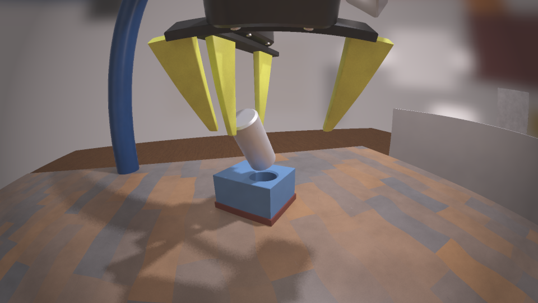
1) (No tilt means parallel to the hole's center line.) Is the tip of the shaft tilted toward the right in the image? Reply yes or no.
yes
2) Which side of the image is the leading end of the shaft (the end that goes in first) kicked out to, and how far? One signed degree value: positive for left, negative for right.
-17°
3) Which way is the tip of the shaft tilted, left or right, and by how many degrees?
Right, 17 degrees
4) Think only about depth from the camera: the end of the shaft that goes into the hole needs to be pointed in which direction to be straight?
Toward the camera
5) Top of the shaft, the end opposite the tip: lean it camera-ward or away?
Away
